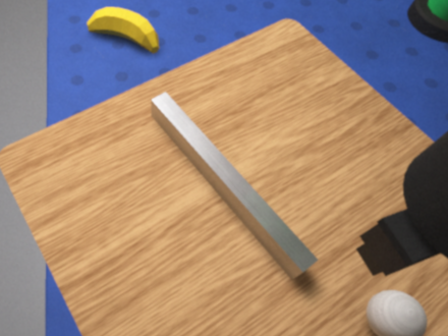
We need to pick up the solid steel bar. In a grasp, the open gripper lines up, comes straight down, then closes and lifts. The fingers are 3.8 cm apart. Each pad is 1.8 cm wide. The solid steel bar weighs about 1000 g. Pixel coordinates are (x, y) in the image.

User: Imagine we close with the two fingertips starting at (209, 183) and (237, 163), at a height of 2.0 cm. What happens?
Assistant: It's held firmly, and lifts cleanly.
